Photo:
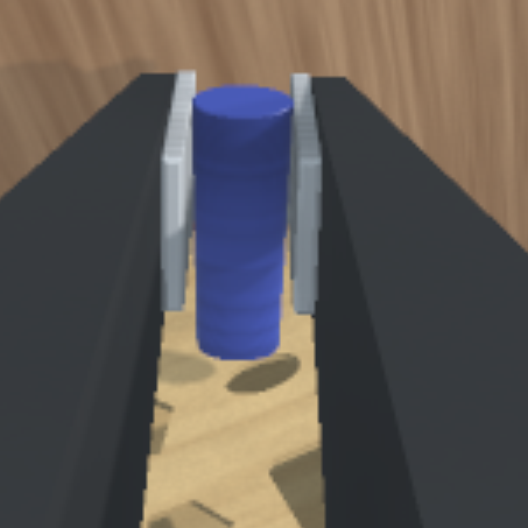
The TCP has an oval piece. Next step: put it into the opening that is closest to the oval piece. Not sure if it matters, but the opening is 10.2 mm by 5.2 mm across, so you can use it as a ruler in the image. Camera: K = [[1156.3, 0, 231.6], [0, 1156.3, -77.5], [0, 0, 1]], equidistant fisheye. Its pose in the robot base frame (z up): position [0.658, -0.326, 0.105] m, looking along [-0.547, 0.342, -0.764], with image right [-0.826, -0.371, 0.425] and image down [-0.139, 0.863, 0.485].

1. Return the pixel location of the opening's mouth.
(262, 373)
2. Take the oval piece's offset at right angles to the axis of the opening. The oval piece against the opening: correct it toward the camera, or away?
away
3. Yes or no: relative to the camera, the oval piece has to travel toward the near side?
No
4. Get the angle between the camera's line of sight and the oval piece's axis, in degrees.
36
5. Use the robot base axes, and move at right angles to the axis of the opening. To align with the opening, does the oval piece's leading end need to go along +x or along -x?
-x
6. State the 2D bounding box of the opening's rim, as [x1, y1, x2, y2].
[224, 353, 300, 394]
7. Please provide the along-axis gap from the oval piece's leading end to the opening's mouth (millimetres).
7.6
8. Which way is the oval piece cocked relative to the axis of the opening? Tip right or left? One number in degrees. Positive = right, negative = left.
-1
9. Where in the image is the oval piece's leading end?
(237, 345)
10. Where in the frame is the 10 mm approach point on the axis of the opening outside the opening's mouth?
(263, 325)
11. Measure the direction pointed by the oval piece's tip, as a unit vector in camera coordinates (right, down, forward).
[-0.01, 0.83, 0.55]
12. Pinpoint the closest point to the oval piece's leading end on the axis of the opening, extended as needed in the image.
(263, 337)
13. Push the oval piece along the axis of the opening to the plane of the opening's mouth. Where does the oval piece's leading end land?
(237, 381)
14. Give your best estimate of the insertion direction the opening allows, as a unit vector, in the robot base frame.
[-0.41, 0.91, 0.00]
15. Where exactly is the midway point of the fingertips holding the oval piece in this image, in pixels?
(241, 139)
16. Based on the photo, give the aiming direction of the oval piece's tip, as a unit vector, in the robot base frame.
[-0.41, 0.91, -0.02]
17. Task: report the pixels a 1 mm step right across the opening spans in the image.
8.0
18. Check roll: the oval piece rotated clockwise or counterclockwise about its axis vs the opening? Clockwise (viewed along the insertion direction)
Clockwise
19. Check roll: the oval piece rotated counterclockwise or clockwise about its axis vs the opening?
Clockwise
